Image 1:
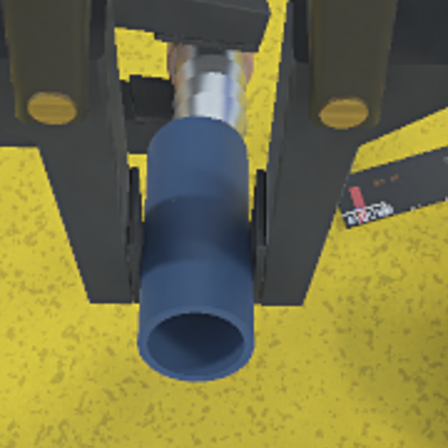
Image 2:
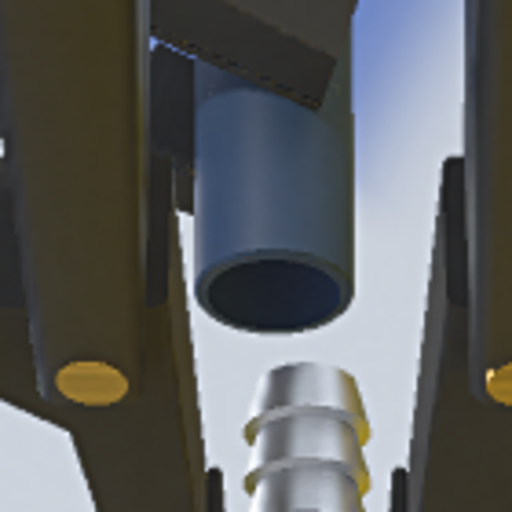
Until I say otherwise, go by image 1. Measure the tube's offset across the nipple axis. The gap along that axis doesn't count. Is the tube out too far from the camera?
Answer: No
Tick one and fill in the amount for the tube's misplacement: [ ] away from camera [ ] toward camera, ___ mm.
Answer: Toward camera, 3.7 mm
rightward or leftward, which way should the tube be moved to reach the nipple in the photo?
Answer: rightward
